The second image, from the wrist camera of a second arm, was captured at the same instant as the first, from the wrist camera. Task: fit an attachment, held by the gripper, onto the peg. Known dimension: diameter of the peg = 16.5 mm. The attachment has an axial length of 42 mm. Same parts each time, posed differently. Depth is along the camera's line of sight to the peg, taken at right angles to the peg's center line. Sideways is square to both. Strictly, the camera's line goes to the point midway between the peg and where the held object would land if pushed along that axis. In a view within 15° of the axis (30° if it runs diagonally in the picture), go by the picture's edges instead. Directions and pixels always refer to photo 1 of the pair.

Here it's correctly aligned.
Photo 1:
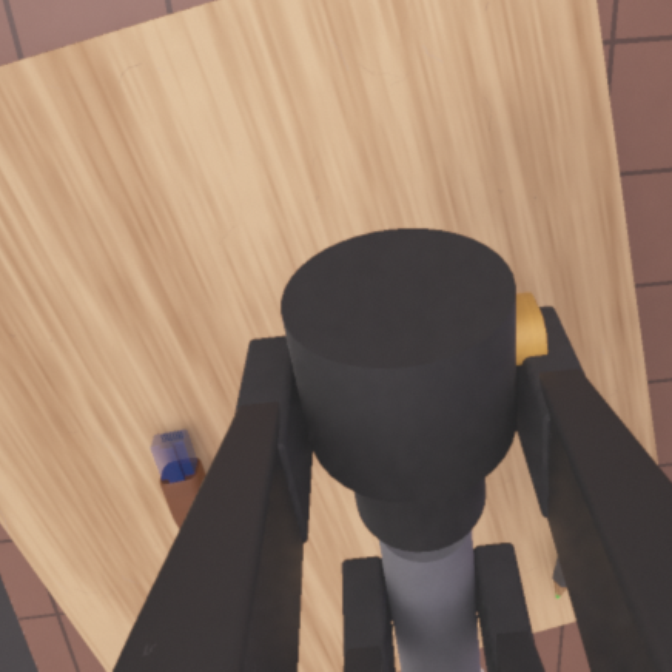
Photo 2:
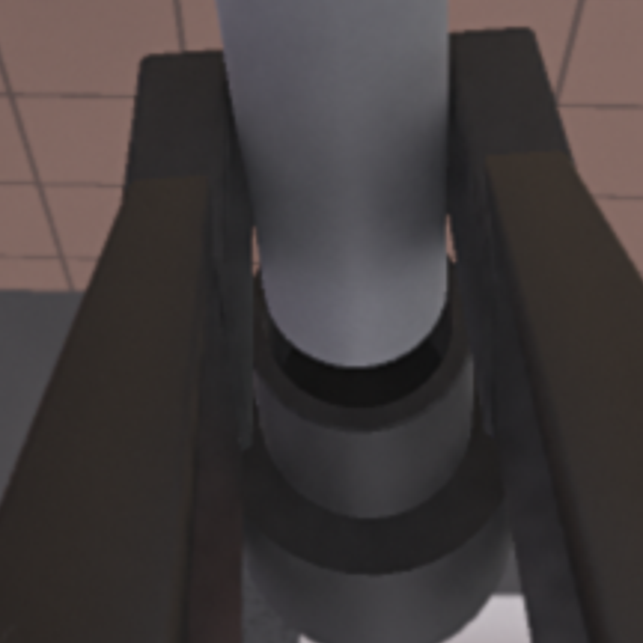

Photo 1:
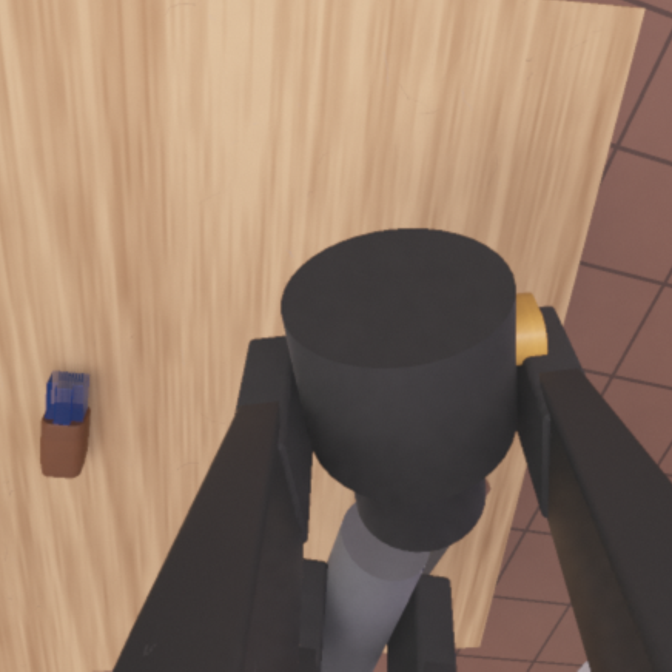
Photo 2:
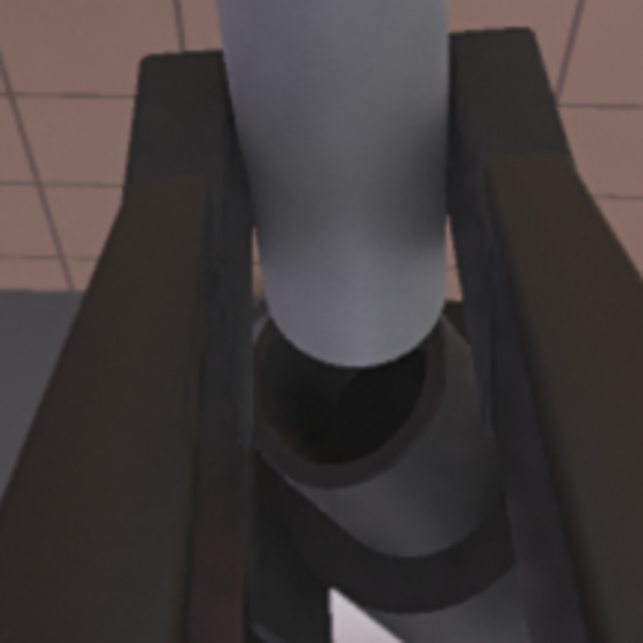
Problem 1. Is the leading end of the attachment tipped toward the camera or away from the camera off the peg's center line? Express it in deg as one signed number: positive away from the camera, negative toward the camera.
9.1
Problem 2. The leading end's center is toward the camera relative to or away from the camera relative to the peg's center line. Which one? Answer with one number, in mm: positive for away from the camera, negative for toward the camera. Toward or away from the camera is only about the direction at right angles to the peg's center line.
-0.4
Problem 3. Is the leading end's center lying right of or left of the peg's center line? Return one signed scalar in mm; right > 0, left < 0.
2.4
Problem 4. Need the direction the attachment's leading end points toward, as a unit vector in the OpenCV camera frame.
[0.11, 0.87, 0.48]

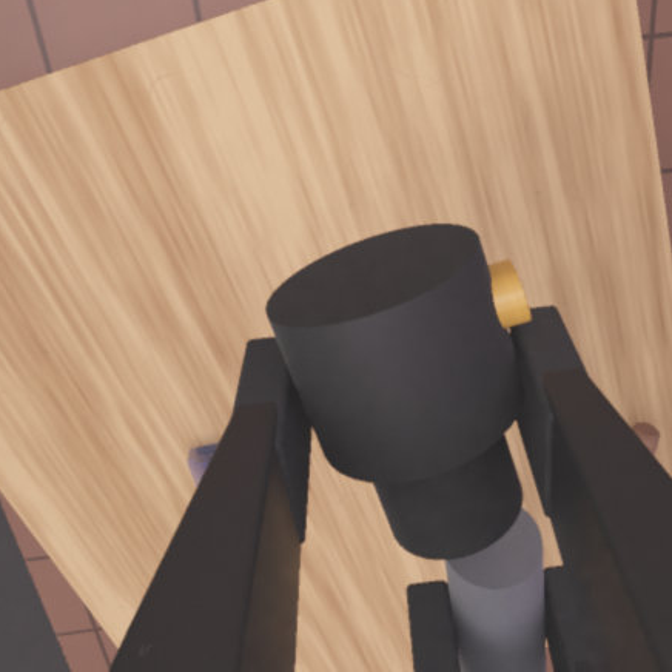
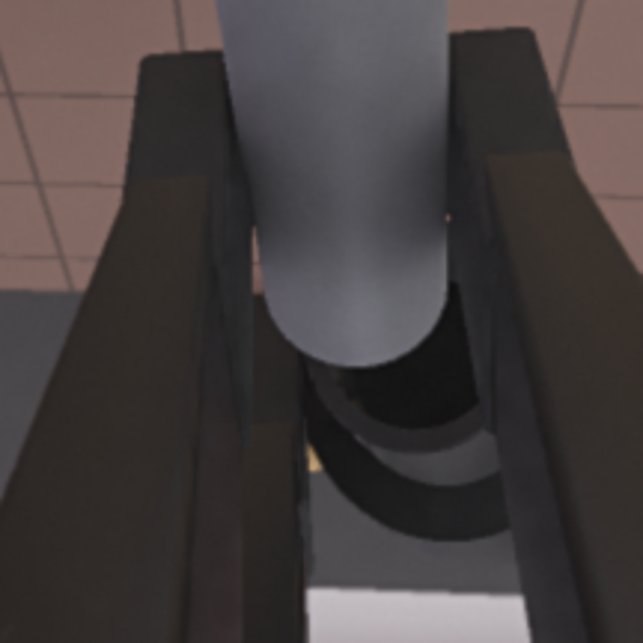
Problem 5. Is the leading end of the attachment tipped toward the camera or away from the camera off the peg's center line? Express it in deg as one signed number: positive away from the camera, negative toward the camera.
-12.9
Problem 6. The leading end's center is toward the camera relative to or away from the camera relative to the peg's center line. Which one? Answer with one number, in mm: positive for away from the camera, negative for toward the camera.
-0.4
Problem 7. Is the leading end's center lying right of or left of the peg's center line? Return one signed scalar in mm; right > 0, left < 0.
-5.2
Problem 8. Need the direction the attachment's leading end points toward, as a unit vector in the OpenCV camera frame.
[0.32, 0.92, 0.25]

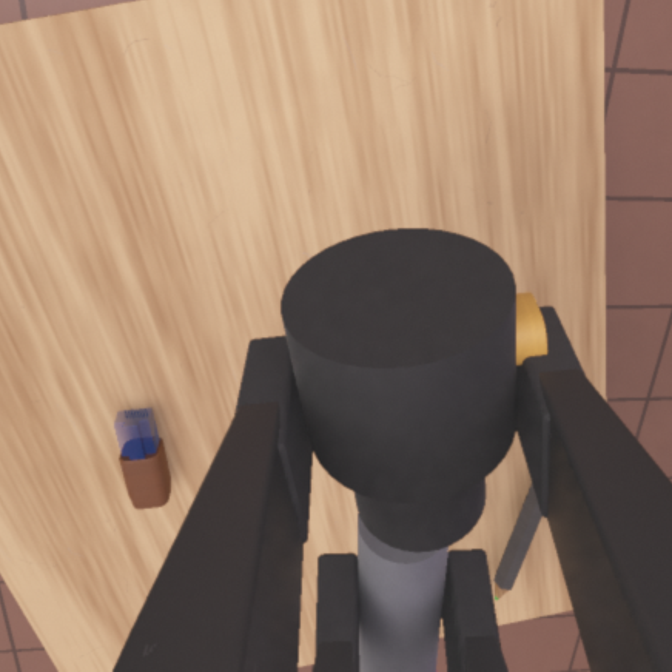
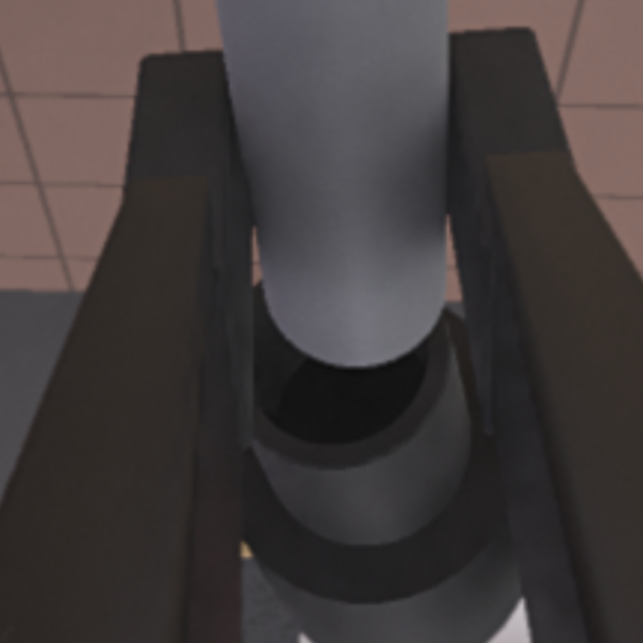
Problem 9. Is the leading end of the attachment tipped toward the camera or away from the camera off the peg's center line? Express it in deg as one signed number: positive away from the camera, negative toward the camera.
-0.1
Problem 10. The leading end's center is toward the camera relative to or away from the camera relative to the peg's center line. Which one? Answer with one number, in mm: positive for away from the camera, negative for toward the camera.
-1.4
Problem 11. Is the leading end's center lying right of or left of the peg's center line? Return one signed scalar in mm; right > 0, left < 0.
2.6
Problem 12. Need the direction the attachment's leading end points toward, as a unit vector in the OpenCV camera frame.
[0.11, 0.87, 0.48]

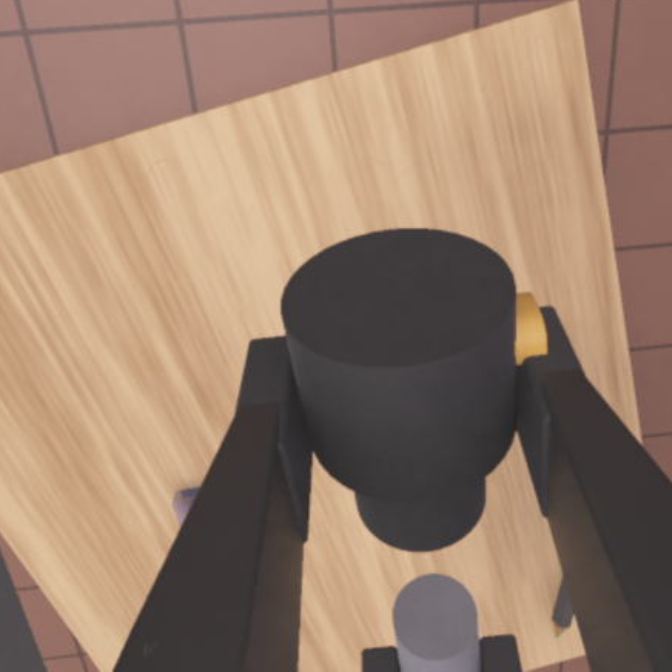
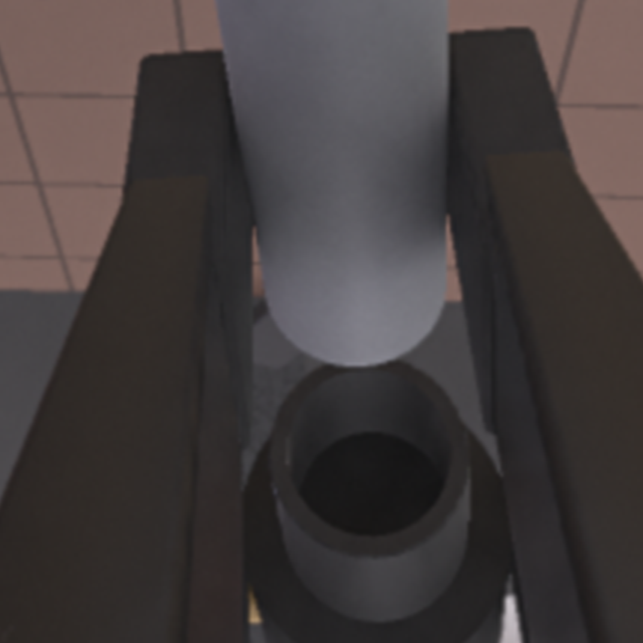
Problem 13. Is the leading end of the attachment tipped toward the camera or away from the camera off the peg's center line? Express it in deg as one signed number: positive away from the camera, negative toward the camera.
-0.1
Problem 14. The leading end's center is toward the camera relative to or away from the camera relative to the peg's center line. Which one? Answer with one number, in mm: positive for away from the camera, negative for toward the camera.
0.1
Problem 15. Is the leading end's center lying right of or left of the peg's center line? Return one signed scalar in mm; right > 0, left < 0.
0.0
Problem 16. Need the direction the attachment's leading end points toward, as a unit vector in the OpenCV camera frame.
[0.11, 0.87, 0.47]

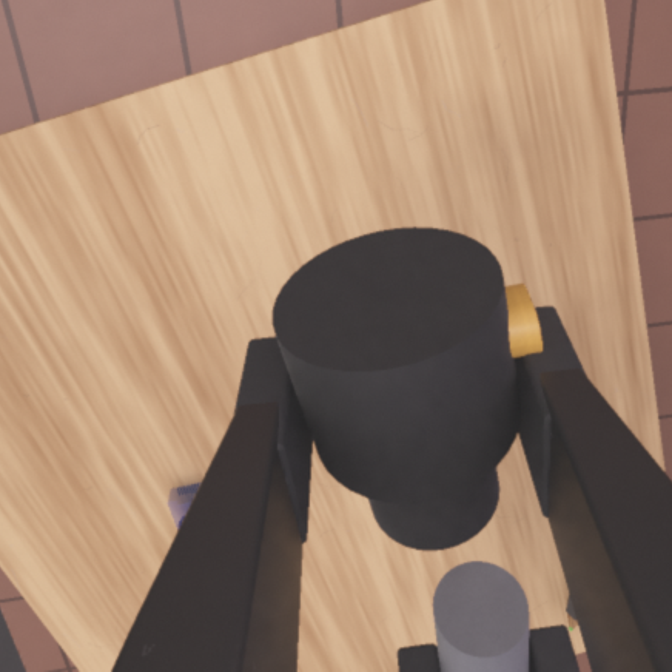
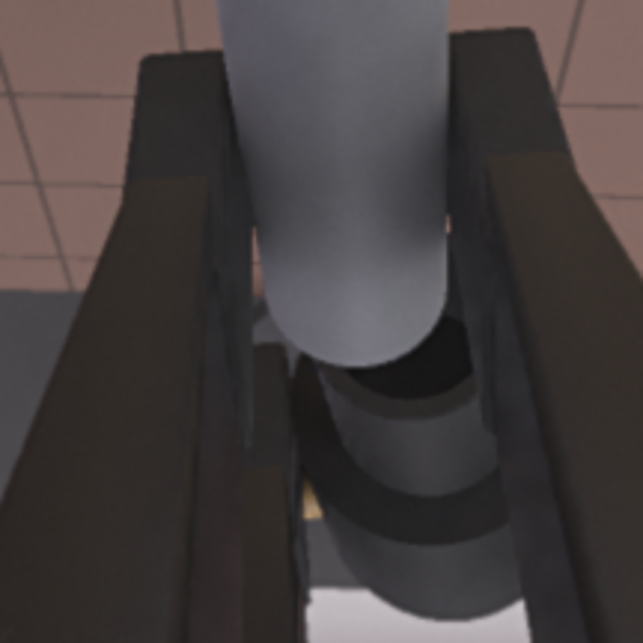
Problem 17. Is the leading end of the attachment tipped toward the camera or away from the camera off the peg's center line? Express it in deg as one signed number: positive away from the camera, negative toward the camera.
0.2
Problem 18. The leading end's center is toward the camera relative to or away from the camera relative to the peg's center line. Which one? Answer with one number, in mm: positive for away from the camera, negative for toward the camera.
7.0
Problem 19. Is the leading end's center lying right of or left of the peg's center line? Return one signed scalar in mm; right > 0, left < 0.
-6.2
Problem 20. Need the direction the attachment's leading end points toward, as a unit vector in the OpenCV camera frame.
[0.20, 0.86, 0.47]
